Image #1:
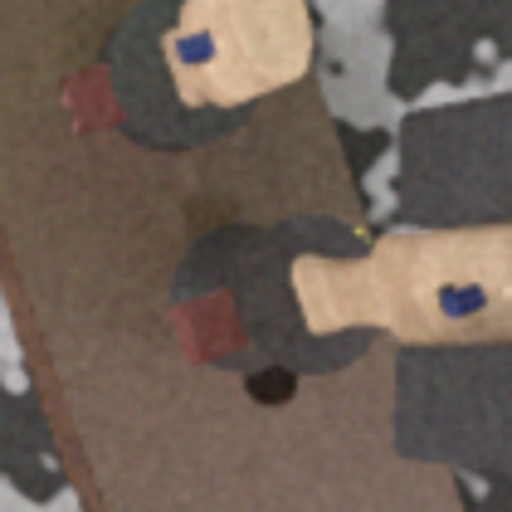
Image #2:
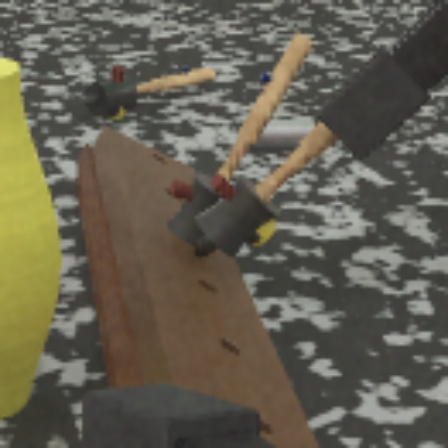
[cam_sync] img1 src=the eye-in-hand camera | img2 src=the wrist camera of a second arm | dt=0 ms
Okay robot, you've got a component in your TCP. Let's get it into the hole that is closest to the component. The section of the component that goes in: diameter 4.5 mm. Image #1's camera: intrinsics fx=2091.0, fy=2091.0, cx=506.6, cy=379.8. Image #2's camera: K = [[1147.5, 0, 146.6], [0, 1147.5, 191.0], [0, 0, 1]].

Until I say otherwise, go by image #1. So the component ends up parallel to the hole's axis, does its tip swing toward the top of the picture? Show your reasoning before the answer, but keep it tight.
Tip at [212, 299]
50 mm back along its center line: [493, 285]
If it were straight, that would be at [311, 319]
The difference has a component of 31.7 px toward the top of the picture
At about 14.16 px/mm, that's 31.7 / 14.16 = 2.2 mm
Its tail end leans asin(2.2 / 50) = 3° that way, so its tip points toward the bottom of the picture
Final answer: yes
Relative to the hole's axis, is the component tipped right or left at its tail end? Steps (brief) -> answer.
Tip at [212, 299]
50 mm back along its center line: [493, 285]
If it were straight, that would be at [311, 319]
The difference has a component of 188.0 px right
At about 13.81 px/mm, that's 188.0 / 13.81 = 13.6 mm
Its tail end leans asin(13.6 / 50) = 16° that way, so its tip points left
Final answer: right
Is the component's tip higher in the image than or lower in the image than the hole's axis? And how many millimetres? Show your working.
Tip at [212, 299], hole at [272, 378]
Gap along the axis ≈ 2.8 mm
Pushed straight in, it lands at [208, 299]
Its miss has a component of 80.2 px toward the top of the picture
Scale that way ≈ 10.62 px/mm
Offset = 80.2 / 10.62 = 7.6 mm
Final answer: 7.6 mm higher
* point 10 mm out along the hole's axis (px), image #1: [290, 385]
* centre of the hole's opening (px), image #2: [208, 285]
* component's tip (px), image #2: [196, 254]
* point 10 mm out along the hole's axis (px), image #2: [229, 250]
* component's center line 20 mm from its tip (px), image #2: [256, 198]
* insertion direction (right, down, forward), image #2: [-0.48, 0.84, 0.27]
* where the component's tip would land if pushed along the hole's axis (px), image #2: [190, 264]
